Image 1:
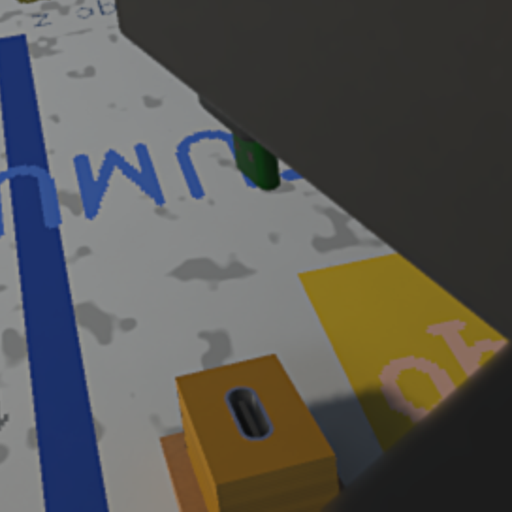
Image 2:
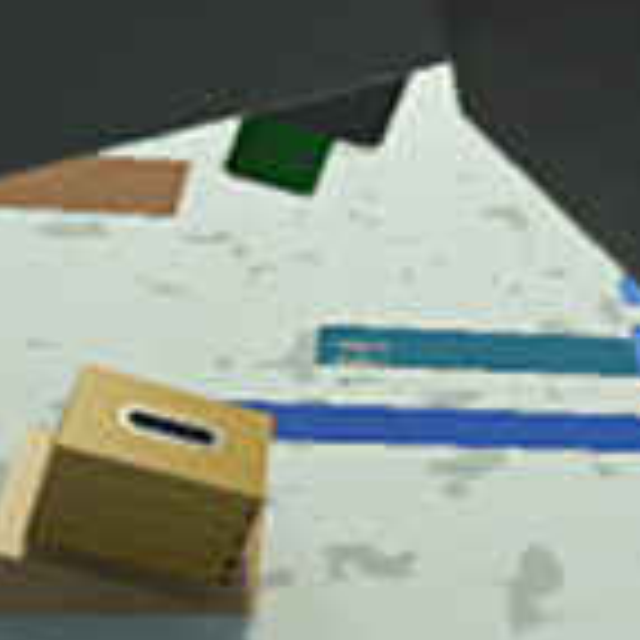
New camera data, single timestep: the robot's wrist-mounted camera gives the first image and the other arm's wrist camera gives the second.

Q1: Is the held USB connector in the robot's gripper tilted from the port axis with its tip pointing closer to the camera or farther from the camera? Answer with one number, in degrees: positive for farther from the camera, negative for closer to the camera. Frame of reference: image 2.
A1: 0
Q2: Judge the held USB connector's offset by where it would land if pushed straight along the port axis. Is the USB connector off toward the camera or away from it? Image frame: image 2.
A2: toward
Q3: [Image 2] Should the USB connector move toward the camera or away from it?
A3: away
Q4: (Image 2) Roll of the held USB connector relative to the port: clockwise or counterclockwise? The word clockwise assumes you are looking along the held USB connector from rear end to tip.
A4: counterclockwise
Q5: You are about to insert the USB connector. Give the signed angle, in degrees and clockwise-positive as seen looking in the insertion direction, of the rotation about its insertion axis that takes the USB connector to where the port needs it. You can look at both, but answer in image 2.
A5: +5°
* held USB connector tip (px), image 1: (258, 176)
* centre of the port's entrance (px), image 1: (248, 412)
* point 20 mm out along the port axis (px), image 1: (227, 260)
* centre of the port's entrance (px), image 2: (171, 428)
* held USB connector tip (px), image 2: (267, 182)
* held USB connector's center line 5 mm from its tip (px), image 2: (287, 132)
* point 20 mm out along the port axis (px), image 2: (242, 253)
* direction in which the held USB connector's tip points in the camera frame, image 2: [-0.40, 0.86, 0.31]
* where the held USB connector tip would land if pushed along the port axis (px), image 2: (157, 453)
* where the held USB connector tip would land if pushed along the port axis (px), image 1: (286, 408)
